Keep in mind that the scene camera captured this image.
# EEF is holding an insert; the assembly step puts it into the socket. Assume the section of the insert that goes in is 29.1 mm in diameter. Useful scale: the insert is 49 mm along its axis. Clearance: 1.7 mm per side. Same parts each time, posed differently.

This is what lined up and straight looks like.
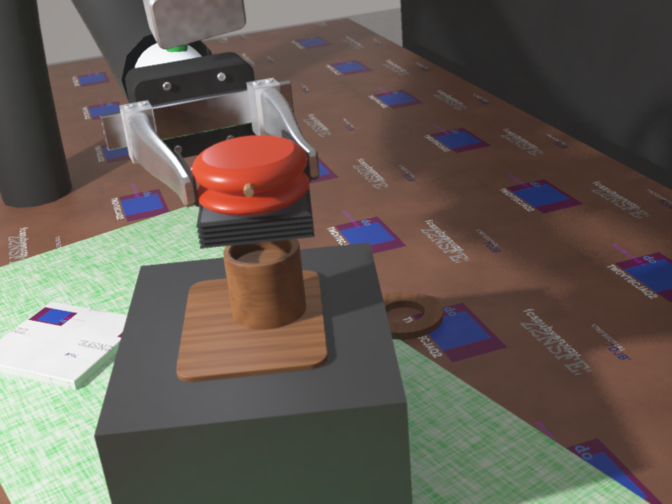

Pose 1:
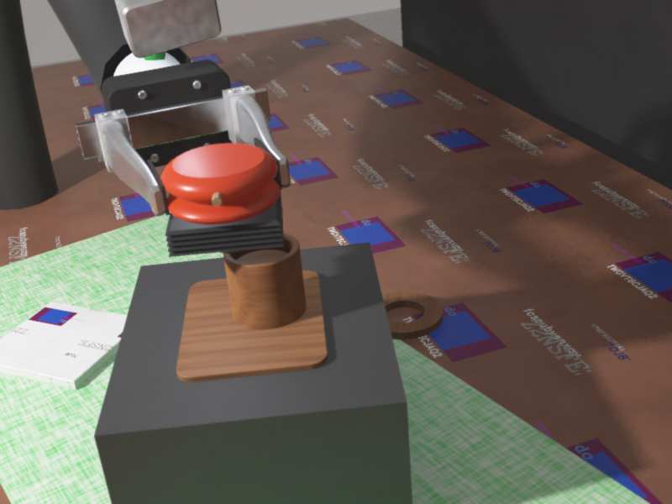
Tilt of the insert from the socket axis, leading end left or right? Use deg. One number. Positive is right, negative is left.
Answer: -1
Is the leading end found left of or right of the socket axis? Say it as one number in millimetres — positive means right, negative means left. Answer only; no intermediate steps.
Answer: -16
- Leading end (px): (230, 246)
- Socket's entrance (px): (261, 247)
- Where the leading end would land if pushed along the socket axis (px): (231, 251)

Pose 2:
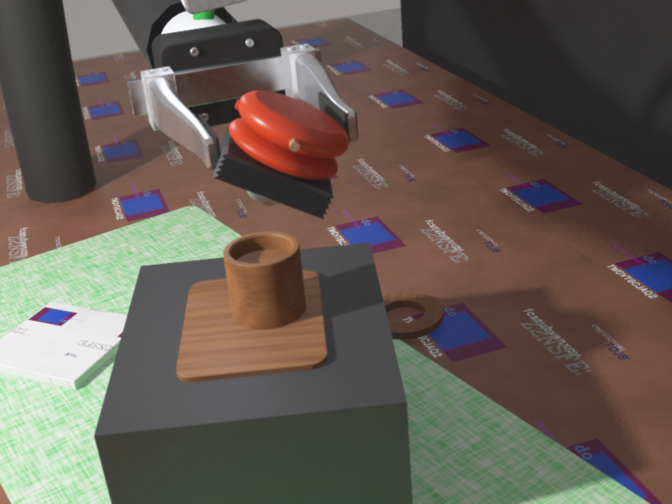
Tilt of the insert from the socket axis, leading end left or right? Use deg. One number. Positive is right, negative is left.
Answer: -28
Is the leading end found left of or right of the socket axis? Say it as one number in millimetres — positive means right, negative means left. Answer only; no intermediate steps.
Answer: 4
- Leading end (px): (262, 198)
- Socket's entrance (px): (261, 247)
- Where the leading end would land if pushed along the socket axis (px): (269, 250)

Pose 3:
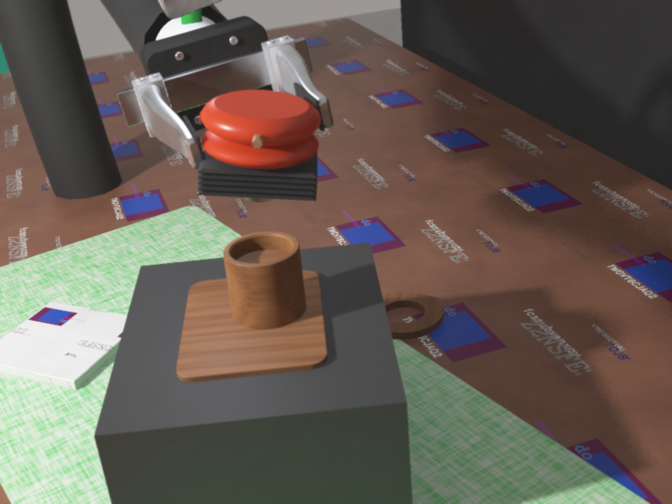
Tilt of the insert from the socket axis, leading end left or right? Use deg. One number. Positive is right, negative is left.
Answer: -8
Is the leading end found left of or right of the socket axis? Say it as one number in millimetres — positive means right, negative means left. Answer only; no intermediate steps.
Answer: 2
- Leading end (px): (259, 196)
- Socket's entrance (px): (261, 247)
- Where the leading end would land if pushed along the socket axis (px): (266, 248)

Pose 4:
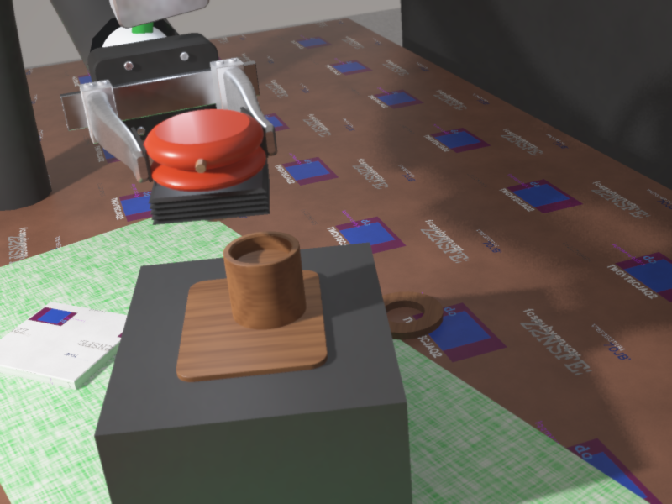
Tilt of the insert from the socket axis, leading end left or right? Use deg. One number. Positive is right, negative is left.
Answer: 0
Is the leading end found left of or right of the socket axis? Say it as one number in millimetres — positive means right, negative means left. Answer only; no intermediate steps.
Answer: -21
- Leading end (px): (216, 214)
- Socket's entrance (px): (261, 247)
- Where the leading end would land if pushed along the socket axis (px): (222, 252)

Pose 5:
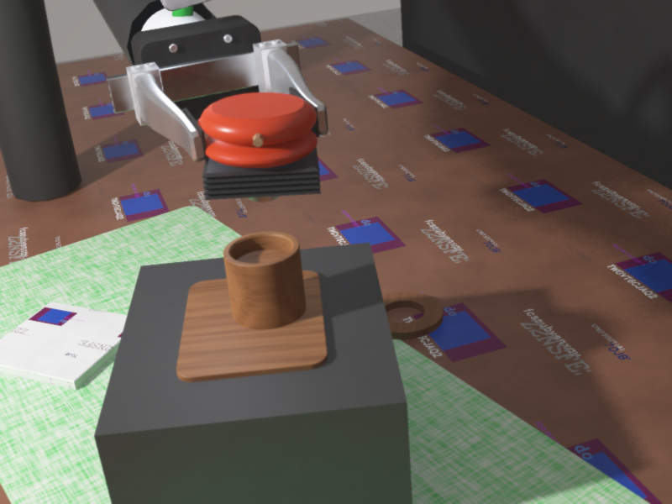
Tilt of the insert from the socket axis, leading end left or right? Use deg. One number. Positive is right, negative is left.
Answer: -3
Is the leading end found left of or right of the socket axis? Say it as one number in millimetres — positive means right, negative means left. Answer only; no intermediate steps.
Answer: 5
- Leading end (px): (264, 196)
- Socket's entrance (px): (261, 247)
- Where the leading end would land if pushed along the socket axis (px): (270, 241)

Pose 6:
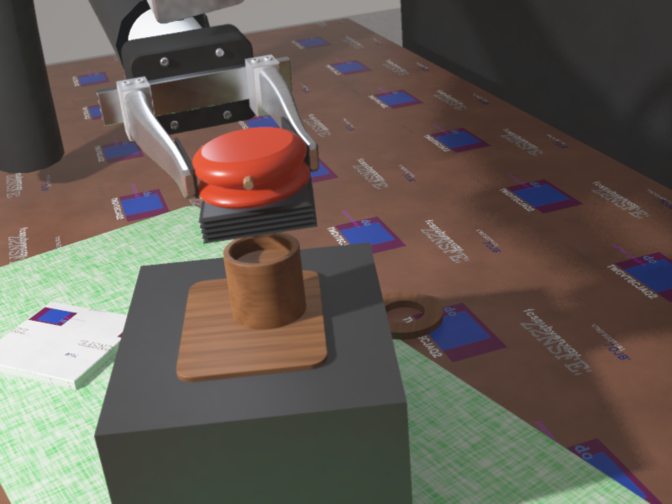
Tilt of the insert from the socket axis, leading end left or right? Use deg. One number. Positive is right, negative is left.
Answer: 3
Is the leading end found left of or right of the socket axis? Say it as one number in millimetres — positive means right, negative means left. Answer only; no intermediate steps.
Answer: 3
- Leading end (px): (263, 230)
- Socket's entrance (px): (261, 247)
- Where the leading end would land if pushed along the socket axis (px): (265, 246)
